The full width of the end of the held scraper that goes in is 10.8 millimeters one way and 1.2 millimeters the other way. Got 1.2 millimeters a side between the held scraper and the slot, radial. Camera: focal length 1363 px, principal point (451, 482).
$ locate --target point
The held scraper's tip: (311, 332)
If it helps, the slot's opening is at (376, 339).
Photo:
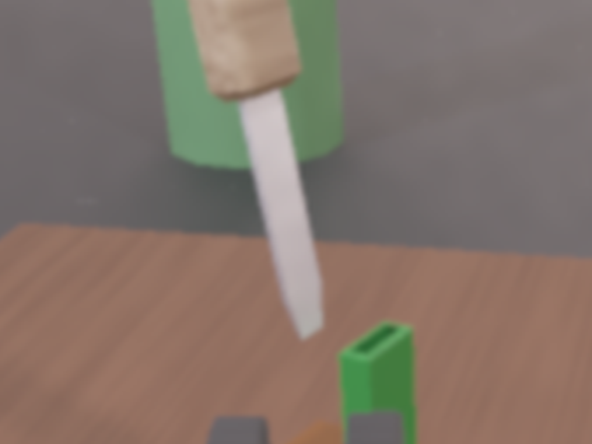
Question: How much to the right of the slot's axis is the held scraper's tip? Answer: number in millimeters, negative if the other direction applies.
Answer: -12

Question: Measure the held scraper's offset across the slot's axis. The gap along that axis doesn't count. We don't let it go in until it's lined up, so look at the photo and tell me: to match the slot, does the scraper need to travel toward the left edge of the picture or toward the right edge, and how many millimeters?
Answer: Toward the right edge, 12 mm

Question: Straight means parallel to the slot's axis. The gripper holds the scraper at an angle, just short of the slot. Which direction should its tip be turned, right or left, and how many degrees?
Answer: Left, 8 degrees

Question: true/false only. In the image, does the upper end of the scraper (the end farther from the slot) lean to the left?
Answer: true

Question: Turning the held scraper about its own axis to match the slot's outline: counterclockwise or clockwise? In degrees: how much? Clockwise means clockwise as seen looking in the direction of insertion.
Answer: Can't tell exactly from this view: somewhere between 15 deg clockwise and 14 deg counterclockwise. A closer look or another angle would help.

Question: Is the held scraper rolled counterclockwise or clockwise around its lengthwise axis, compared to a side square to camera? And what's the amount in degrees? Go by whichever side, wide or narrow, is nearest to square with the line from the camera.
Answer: Hard to tell from this view: probably between 59 deg clockwise and 30 deg clockwise. A closer look or another angle would help.

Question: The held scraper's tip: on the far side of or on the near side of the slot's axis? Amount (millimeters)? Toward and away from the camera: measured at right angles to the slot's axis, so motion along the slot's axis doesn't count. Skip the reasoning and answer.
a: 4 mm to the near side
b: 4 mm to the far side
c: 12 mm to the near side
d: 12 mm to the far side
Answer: a

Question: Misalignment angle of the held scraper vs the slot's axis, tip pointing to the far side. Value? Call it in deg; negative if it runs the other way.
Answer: -7

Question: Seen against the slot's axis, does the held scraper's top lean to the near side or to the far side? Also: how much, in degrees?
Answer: far side, 7 deg

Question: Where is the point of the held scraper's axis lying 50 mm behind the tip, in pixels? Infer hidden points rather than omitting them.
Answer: (250, 56)

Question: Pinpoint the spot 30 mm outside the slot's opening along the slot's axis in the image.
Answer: (369, 186)

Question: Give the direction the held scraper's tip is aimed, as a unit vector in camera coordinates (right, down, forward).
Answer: [0.16, 0.90, 0.41]

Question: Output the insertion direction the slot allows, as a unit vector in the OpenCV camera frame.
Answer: [0.01, 0.86, 0.52]

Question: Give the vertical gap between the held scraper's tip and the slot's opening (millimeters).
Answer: 4 mm

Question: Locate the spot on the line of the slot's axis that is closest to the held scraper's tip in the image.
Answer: (375, 321)

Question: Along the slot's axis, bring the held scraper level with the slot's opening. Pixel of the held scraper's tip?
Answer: (312, 351)
